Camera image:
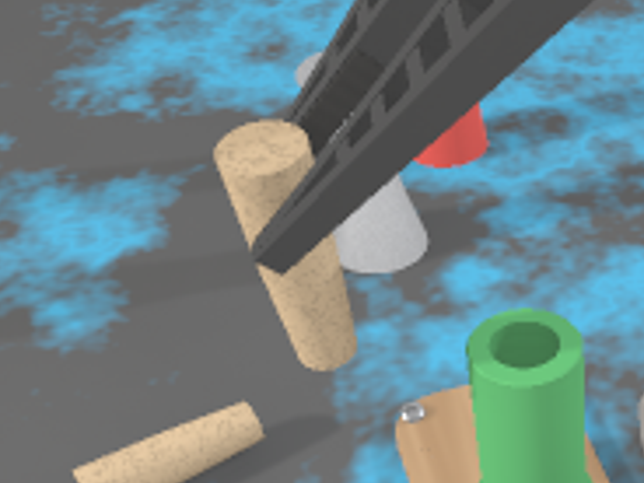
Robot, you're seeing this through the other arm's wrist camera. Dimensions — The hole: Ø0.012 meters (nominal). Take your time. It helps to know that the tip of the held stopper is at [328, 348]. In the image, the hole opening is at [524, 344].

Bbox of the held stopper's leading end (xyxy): [298, 328, 357, 370]
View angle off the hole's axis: 49 degrees
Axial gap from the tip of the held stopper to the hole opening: 3.9 mm
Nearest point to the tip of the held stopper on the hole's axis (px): [523, 326]
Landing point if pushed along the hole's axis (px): [332, 367]
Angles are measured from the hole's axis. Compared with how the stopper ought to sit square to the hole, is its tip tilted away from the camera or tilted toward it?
Away from the camera
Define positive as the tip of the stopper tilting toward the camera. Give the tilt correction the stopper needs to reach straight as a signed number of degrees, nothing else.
3
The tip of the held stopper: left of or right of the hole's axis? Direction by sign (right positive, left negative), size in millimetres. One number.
-31.3
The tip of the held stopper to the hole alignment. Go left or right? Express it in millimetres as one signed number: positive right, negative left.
31.3
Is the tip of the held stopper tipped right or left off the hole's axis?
Right
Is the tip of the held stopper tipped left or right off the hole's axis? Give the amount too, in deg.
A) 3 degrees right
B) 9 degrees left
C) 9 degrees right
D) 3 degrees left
A
